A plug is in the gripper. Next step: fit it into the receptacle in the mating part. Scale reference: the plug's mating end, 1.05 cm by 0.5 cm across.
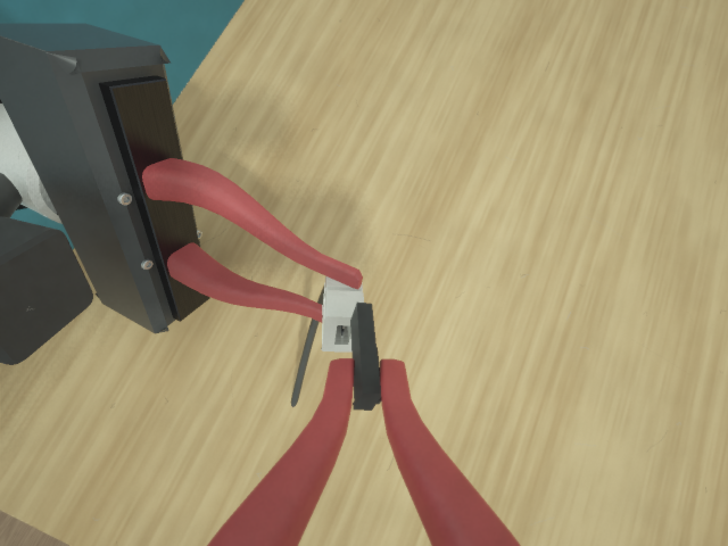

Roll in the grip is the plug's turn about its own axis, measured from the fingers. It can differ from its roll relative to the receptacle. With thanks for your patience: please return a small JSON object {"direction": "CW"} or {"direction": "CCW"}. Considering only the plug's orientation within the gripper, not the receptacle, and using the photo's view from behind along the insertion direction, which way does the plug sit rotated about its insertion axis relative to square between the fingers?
{"direction": "CW"}
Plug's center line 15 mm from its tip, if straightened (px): [364, 349]
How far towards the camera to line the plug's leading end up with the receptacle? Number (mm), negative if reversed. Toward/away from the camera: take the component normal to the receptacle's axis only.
-13.4
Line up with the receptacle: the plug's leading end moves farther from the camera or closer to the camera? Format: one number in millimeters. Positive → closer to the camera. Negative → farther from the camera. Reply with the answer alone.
-13.4
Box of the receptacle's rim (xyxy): [334, 325, 352, 344]
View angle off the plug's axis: 55.6 deg
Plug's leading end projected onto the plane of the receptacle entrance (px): [360, 308]
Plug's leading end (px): [360, 311]
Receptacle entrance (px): [342, 335]
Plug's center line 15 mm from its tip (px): [363, 353]
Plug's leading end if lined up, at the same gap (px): [343, 338]
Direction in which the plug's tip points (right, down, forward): [-0.07, -0.75, 0.66]
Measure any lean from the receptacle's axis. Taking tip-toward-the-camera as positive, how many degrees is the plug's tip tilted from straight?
7.7 degrees
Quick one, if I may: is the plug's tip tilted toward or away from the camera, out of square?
Toward
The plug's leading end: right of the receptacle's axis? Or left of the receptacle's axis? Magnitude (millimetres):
6.6 mm right
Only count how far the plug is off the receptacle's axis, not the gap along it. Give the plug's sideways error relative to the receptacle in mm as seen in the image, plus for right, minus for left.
+6.6 mm
